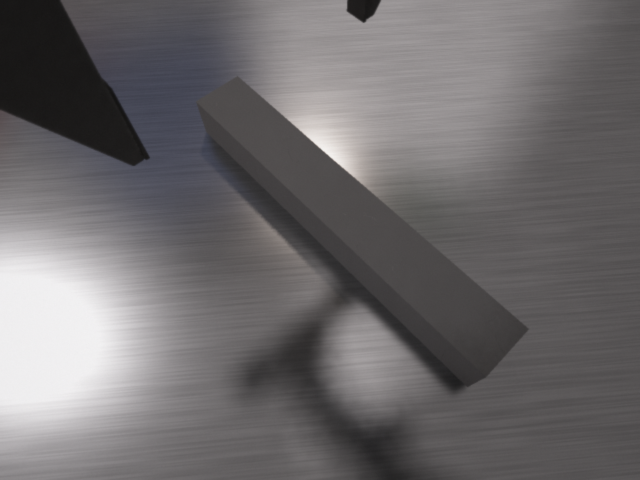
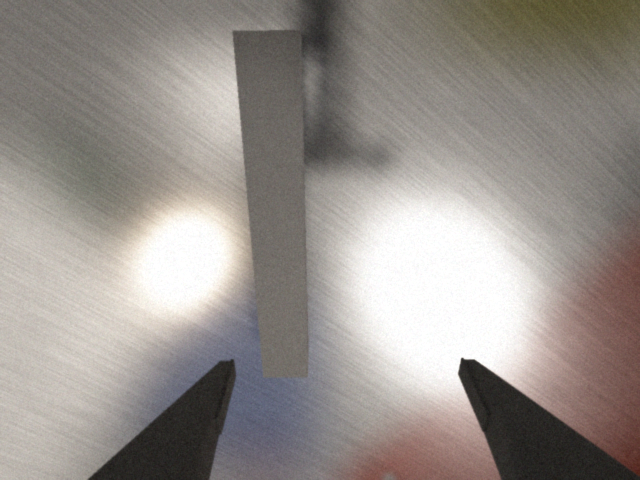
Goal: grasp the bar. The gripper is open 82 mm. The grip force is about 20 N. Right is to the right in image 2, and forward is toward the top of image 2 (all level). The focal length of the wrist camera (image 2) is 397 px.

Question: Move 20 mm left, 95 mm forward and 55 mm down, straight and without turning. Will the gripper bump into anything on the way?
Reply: No

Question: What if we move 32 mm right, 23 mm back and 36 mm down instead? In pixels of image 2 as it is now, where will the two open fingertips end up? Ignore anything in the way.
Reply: [321, 350] and [494, 348]

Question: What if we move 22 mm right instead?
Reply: [296, 366] and [519, 365]

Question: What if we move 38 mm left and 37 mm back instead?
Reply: [151, 437] and [352, 436]

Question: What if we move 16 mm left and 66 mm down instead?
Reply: [227, 274] and [385, 273]

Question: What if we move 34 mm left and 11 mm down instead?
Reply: [152, 348] and [362, 346]

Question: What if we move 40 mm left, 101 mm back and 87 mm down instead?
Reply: [213, 388] and [335, 387]

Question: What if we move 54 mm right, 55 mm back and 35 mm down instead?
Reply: [365, 399] and [527, 398]

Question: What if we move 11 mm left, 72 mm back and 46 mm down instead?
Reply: [243, 407] and [392, 405]
